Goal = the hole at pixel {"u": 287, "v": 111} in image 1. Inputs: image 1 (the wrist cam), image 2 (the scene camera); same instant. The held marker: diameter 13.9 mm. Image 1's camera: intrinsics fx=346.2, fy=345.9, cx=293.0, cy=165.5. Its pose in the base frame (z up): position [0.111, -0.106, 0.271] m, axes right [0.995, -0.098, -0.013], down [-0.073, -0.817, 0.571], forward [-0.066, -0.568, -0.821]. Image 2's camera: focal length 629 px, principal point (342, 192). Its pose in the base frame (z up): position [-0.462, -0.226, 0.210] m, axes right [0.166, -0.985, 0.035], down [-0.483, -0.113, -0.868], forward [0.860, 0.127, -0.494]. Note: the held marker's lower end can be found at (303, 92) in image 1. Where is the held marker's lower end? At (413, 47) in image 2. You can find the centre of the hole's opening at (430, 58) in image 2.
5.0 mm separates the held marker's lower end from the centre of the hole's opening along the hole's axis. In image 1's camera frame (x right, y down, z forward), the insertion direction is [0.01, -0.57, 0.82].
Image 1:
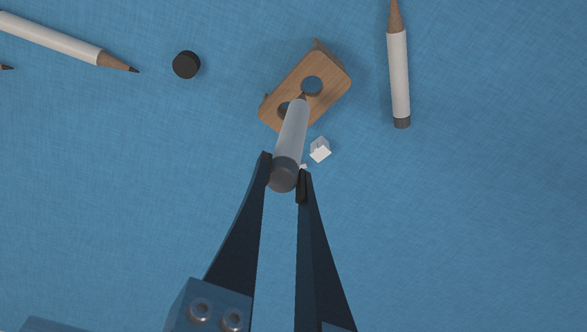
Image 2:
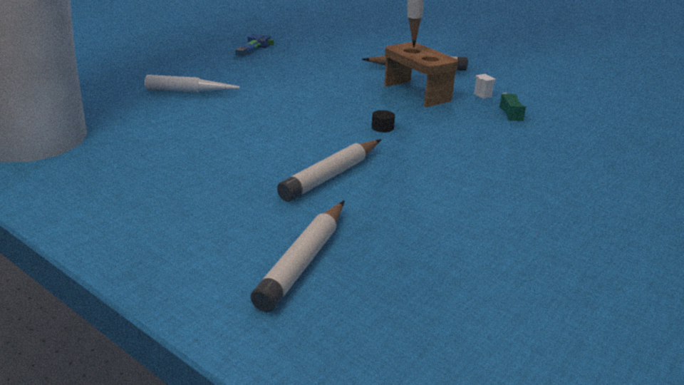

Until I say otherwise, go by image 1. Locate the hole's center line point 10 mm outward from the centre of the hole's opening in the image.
(287, 118)
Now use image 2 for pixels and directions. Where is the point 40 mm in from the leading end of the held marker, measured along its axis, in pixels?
(415, 3)
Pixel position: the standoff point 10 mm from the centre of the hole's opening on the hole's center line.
(431, 47)
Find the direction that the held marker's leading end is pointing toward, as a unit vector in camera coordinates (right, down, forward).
[0.03, 0.82, 0.57]
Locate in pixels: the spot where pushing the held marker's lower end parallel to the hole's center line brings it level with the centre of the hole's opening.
(413, 52)
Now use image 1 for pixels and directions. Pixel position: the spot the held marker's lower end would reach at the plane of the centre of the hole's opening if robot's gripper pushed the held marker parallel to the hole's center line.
(303, 89)
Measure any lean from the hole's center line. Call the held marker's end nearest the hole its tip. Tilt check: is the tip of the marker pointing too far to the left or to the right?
right
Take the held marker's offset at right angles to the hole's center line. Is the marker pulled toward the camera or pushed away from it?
pulled
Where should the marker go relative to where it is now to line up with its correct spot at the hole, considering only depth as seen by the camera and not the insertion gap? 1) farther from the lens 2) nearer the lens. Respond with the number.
1
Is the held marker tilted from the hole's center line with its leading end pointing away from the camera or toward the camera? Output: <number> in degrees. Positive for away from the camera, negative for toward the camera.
2
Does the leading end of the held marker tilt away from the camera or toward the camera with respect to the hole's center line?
away
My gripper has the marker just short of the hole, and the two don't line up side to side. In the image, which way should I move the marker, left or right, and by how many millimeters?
Left, 10.9 mm
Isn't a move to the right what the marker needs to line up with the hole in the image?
No
